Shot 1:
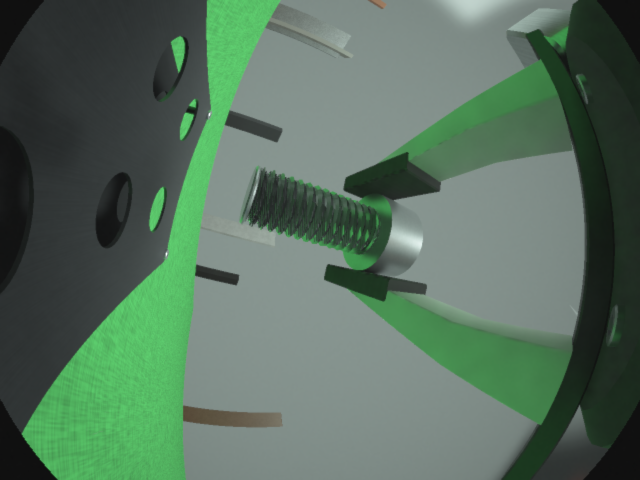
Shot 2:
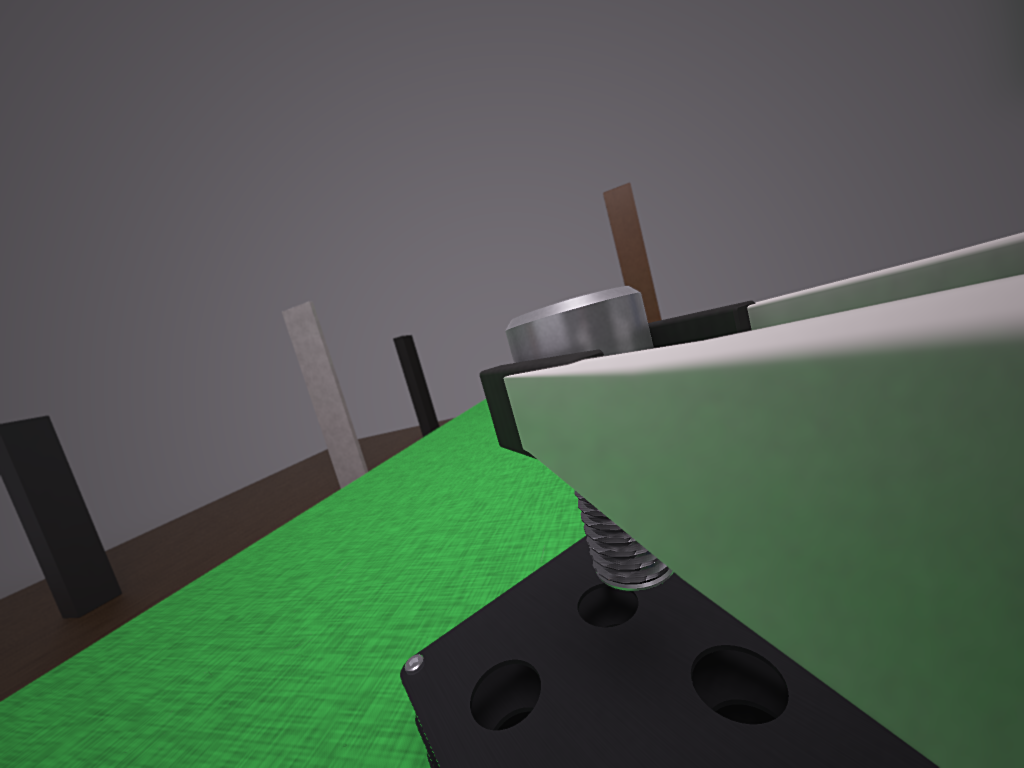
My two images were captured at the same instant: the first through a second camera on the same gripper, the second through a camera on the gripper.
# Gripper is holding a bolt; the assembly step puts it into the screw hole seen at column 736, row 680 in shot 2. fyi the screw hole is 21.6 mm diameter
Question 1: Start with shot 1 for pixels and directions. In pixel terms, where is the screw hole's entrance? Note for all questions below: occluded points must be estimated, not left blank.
x=115, y=210

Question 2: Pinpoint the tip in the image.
x=247, y=193

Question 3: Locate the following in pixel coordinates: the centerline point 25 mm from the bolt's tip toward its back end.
x=317, y=215

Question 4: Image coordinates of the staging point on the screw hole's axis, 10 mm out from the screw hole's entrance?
x=144, y=219

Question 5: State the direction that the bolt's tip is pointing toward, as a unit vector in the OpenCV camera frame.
[-0.88, -0.25, -0.41]

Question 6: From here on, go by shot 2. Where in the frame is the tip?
x=634, y=565

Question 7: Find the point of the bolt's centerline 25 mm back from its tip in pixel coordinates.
x=610, y=469

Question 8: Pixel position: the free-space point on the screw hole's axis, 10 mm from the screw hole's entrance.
x=728, y=645

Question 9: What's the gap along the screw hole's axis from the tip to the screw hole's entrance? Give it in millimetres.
37.4 mm

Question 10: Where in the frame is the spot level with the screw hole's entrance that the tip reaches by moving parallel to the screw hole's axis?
x=668, y=698

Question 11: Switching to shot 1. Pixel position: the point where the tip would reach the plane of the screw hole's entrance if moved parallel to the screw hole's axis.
x=141, y=163

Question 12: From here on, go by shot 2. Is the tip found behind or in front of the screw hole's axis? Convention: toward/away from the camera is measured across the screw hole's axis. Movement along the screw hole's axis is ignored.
in front

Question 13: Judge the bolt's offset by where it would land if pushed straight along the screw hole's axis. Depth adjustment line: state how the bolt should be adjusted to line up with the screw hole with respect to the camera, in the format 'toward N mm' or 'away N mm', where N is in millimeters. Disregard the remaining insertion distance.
away 5.1 mm

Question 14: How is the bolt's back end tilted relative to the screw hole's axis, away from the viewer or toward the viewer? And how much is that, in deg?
0 degrees

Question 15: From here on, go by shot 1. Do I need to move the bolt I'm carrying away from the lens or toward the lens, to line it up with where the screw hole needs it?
I need to move it toward the lens.

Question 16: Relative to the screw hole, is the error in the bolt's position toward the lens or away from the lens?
Away from the lens

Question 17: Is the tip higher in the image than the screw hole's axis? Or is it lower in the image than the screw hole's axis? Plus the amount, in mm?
higher, 15.4 mm
